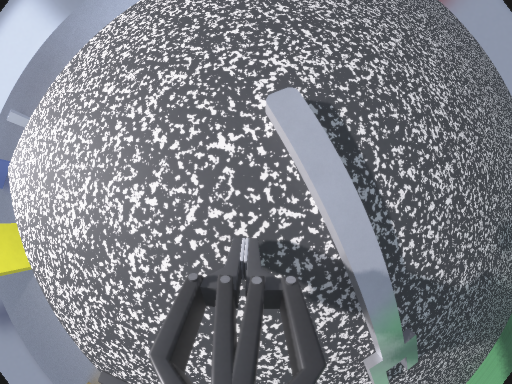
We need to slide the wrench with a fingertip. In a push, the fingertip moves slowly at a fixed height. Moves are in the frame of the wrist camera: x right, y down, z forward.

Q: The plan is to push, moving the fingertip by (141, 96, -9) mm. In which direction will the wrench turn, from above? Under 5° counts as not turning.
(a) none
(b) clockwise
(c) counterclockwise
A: c

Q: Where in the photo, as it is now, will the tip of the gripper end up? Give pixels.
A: (402, 334)

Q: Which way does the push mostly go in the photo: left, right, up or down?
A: right

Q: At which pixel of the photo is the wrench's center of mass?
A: (374, 293)

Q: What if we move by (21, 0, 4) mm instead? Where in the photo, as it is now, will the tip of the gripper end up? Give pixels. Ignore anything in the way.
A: (279, 246)

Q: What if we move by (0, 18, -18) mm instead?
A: (244, 287)
